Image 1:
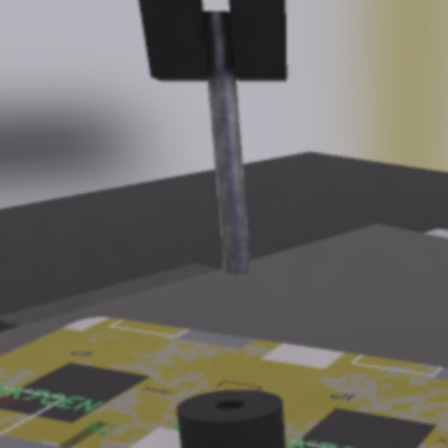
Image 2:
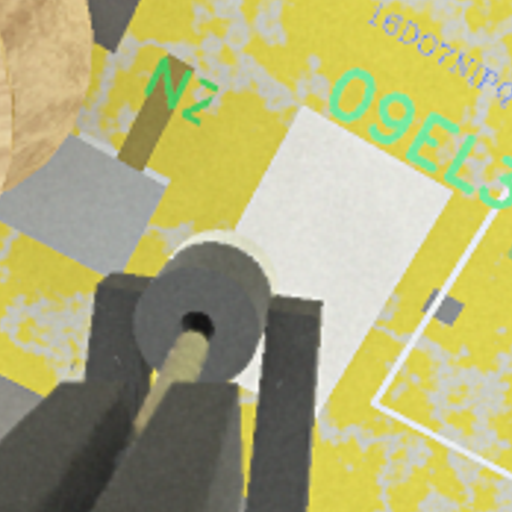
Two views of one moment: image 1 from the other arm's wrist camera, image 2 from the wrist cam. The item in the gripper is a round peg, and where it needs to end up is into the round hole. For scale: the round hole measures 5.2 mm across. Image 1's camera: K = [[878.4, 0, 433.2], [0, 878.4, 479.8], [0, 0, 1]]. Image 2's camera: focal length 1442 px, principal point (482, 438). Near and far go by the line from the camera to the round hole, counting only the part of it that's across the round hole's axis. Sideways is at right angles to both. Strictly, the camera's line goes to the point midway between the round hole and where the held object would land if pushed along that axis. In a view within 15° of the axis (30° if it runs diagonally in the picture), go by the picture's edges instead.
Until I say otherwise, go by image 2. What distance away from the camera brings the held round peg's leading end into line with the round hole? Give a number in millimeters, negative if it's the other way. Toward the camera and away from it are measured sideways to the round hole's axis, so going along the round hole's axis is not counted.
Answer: 5
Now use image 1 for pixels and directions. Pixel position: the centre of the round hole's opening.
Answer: (230, 404)
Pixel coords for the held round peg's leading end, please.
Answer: (237, 271)
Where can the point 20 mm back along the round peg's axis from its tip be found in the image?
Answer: (227, 149)
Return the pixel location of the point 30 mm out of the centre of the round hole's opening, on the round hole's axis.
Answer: (213, 232)
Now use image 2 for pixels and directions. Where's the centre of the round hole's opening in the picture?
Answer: (196, 328)
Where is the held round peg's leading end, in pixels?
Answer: (191, 347)
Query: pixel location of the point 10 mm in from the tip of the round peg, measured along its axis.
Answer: (180, 372)
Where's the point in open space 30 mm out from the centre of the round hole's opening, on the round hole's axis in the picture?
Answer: (160, 389)
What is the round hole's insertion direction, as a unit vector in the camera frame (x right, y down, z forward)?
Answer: [-0.03, -0.34, 0.94]
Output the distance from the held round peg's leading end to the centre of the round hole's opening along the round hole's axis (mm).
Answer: 23
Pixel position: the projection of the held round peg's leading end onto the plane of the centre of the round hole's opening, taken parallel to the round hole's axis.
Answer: (216, 304)
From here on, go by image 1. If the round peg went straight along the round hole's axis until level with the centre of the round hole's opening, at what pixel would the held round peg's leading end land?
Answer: (248, 397)
